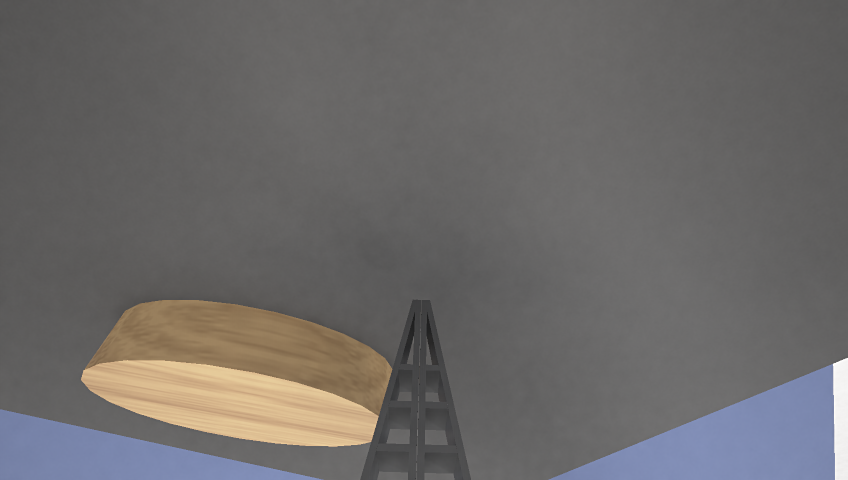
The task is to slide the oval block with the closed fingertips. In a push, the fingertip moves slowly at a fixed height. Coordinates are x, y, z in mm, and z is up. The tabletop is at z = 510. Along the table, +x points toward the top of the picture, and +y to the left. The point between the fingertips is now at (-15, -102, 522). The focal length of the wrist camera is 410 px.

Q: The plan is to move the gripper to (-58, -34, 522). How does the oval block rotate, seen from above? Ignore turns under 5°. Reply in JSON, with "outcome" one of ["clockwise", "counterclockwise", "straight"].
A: {"outcome": "straight"}

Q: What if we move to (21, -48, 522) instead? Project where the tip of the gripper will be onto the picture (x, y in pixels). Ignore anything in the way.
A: (235, 232)

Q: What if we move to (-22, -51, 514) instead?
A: (286, 304)
